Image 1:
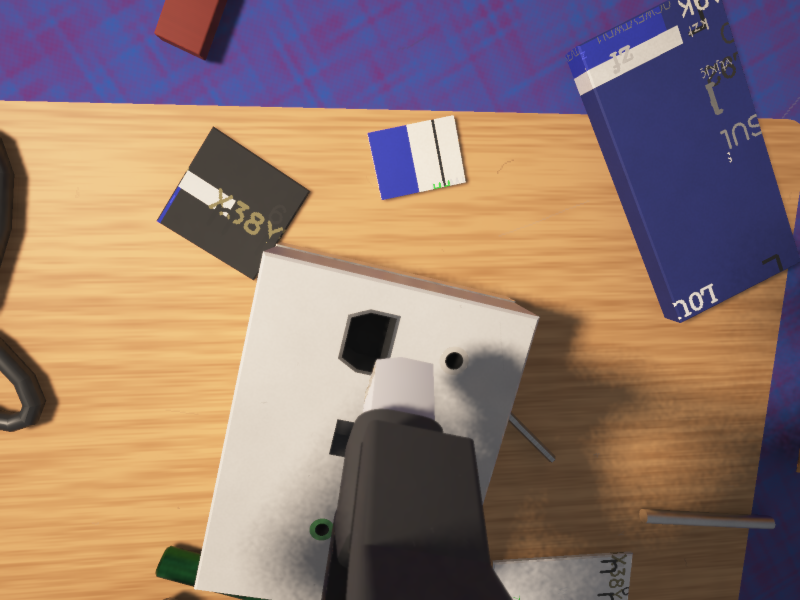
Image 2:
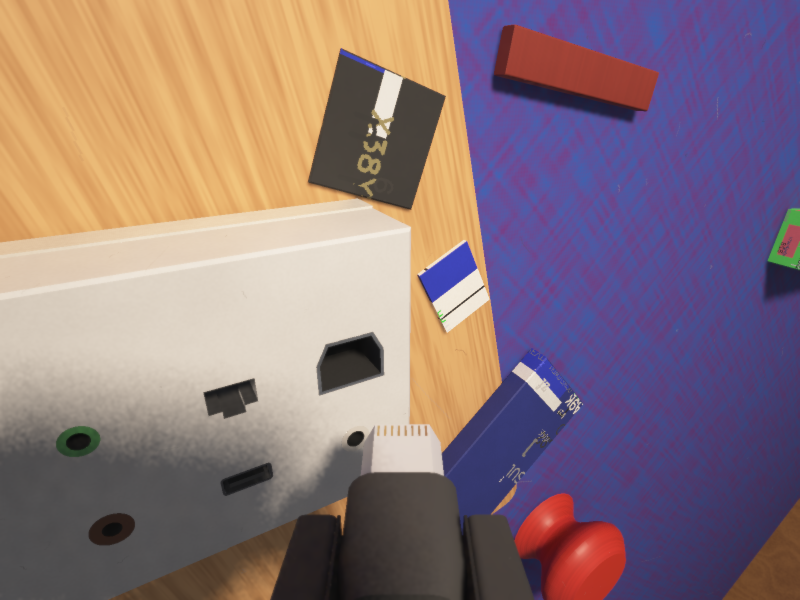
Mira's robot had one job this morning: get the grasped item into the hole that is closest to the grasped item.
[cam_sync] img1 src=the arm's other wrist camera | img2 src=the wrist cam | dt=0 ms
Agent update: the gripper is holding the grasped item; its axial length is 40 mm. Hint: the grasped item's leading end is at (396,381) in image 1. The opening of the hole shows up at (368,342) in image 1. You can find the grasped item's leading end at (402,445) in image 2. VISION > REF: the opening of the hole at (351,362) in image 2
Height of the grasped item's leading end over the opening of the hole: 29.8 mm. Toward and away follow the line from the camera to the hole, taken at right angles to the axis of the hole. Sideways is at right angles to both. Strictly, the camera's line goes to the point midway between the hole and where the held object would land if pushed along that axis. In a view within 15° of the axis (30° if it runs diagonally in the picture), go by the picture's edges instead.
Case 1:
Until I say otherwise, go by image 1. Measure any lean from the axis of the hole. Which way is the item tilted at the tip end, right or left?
Right
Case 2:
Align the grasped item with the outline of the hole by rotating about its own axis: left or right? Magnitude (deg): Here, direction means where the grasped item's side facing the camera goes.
0°
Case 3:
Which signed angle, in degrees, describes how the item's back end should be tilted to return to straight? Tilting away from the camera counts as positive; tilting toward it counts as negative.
-27°
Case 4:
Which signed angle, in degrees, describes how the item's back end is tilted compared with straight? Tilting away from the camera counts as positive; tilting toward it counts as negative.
+27°
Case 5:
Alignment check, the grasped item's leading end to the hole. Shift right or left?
Left
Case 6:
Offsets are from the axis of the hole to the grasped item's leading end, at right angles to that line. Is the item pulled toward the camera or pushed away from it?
pushed
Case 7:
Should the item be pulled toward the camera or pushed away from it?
pulled
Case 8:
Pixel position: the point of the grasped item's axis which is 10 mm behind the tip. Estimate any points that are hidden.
(394,415)
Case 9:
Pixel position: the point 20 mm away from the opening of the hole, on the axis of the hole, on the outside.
(370,362)
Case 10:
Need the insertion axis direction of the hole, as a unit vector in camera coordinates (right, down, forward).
[-0.10, -0.18, 0.98]
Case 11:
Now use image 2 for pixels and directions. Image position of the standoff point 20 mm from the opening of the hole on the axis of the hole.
(383,400)
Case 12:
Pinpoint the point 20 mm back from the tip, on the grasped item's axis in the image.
(402,518)
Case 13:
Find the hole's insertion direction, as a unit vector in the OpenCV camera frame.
[-0.49, -0.37, 0.79]
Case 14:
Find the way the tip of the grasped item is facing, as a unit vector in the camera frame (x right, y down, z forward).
[0.00, -0.42, 0.91]
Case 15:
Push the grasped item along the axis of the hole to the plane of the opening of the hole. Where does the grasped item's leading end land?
(351,381)
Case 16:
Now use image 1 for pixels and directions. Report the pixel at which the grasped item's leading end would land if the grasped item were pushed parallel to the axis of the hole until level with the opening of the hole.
(388,347)
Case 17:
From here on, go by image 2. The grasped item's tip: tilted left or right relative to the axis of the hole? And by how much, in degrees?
Right, 25°
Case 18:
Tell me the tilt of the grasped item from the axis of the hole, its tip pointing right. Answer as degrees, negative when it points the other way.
25
